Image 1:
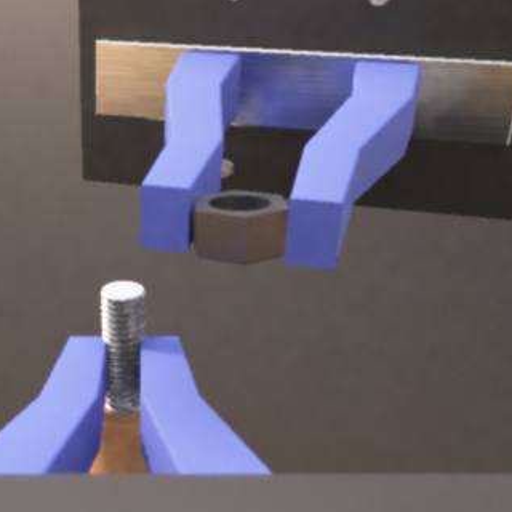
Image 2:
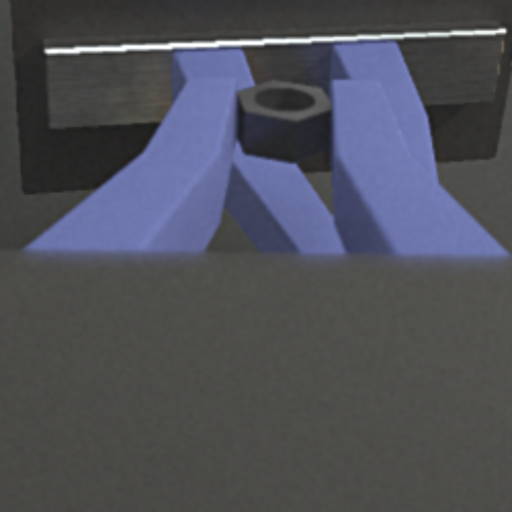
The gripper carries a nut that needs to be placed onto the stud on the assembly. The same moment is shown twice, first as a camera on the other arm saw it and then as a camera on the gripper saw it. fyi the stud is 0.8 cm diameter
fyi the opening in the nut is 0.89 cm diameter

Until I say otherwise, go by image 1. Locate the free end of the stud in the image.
(123,289)

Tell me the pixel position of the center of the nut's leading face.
(238,248)

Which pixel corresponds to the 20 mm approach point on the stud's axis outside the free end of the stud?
(121,181)

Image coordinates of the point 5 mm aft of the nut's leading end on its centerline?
(239,215)

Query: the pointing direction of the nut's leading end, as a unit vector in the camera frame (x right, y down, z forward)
[0.03, 0.93, 0.37]

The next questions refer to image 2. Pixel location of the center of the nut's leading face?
(281,142)

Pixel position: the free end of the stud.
(443,313)

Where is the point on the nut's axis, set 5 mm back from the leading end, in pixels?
(283,110)

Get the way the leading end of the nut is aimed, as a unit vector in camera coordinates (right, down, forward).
[-0.07, 0.94, 0.33]

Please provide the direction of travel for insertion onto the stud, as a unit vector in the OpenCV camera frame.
[-0.03, 0.96, 0.29]

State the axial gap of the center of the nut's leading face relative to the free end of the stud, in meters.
0.017 m

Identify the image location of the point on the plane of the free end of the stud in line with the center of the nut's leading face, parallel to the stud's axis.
(279,244)

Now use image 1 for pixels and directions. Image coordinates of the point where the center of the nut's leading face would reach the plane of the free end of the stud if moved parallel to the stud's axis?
(233,350)

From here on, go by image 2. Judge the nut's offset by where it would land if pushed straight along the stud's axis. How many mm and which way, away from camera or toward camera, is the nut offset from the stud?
16 mm away from the camera.

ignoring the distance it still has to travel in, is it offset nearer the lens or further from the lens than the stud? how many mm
further from the lens, 16 mm

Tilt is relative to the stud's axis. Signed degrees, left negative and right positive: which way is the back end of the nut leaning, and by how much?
+2.4°

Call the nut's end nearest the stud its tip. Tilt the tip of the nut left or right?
Right

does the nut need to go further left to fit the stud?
no

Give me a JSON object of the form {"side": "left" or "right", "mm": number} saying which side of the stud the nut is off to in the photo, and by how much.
{"side": "left", "mm": 24}
